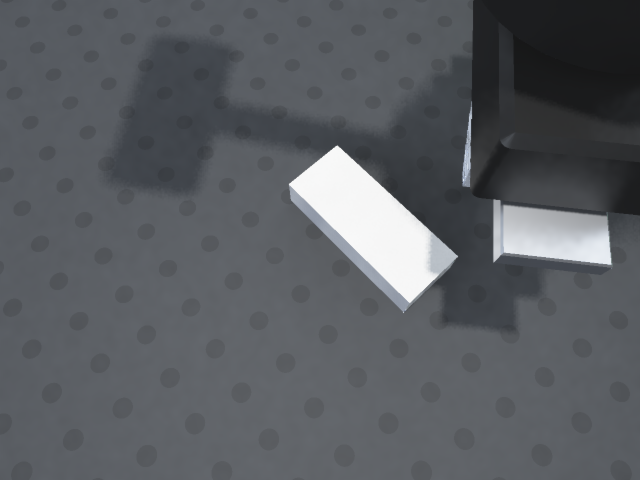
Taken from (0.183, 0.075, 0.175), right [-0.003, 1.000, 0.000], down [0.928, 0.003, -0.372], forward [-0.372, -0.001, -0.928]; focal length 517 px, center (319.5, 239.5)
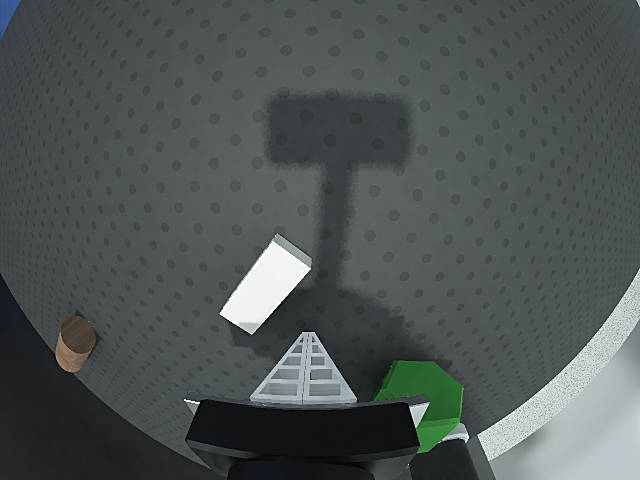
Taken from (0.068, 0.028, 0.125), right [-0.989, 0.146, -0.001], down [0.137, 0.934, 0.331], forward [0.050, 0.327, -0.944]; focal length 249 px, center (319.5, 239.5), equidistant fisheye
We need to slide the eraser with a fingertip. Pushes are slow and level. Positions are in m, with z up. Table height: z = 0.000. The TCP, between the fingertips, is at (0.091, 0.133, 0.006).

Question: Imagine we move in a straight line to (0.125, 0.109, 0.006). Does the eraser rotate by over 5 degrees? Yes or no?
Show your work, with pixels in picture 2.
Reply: The push goes from (309, 338) to (246, 313).
In picture 2, it goes mostly left.
The center of mass is at (263, 287).
The push's line passes below the center of mass.
Pushing left, below the center of mass, turns it clockwise.
Answer: Yes

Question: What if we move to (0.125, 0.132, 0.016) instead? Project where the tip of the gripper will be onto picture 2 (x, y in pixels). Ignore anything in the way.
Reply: (254, 351)

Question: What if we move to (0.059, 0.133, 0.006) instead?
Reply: (359, 332)
